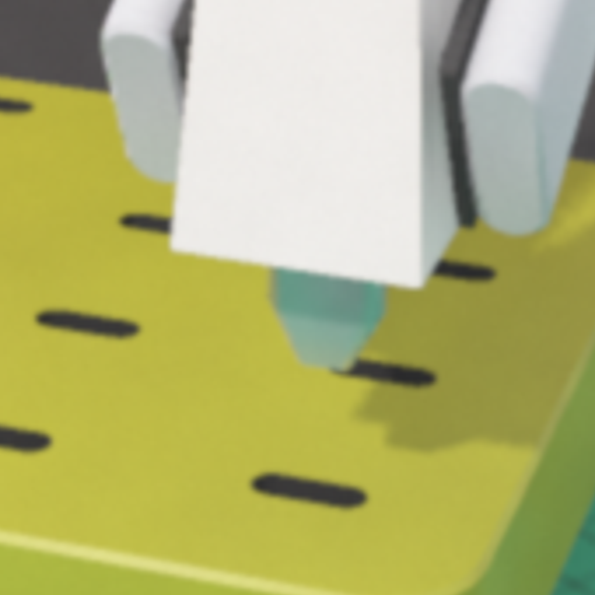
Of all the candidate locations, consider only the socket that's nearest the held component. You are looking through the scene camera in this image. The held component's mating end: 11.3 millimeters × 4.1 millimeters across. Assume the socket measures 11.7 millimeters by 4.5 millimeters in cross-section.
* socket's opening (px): x=308, y=490
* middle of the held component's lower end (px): x=324, y=363
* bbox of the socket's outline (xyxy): [249, 472, 368, 508]
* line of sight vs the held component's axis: 63 degrees
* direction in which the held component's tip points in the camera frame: [-0.02, 0.91, 0.41]
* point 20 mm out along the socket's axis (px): x=314, y=302
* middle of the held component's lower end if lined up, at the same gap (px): x=313, y=345
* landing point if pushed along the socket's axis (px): x=319, y=509
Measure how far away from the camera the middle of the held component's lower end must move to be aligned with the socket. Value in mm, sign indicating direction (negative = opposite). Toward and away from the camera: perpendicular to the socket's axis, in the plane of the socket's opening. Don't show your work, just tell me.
3.5
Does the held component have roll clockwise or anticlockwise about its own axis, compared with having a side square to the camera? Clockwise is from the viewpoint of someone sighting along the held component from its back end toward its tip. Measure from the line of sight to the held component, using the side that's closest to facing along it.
clockwise
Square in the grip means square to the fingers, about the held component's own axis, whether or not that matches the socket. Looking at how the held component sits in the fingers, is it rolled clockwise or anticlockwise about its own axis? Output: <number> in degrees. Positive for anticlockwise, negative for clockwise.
0
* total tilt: 0 degrees
